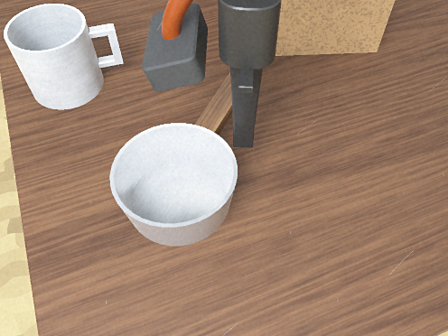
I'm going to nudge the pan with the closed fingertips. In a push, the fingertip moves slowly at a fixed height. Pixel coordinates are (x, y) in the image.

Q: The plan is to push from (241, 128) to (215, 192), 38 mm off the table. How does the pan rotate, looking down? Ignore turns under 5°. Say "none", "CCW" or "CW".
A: CW

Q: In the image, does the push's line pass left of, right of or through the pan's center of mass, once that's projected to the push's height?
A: Right of it

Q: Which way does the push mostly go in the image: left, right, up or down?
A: down
